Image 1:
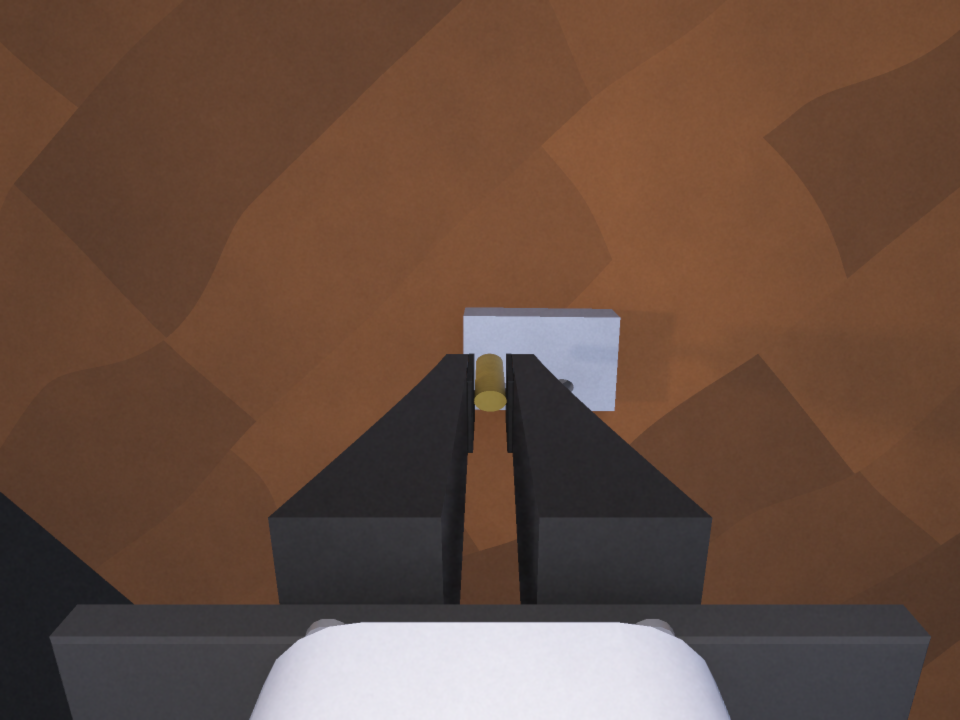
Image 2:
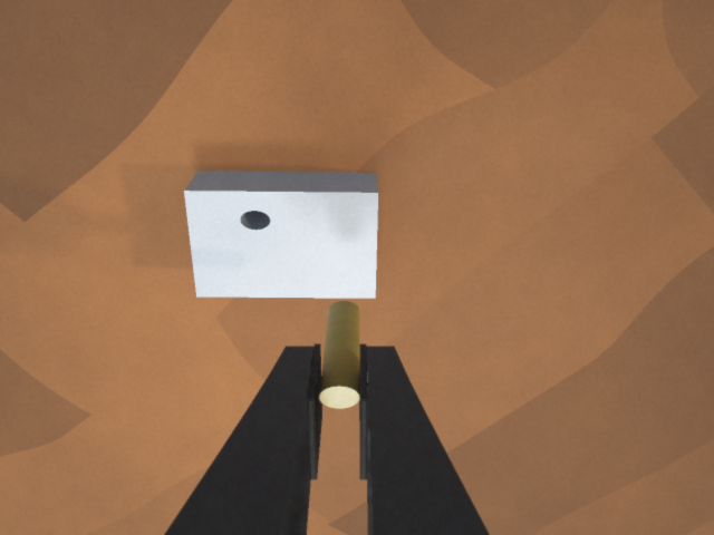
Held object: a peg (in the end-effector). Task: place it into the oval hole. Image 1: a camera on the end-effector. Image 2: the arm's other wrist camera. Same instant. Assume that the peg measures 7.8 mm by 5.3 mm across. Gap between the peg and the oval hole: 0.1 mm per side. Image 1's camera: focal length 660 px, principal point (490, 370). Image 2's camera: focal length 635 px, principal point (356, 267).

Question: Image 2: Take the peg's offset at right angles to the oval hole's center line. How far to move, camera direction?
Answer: 9 mm toward the camera.

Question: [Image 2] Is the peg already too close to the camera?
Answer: No

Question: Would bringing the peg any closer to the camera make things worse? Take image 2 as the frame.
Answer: No

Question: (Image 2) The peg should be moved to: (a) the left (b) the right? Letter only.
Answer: a
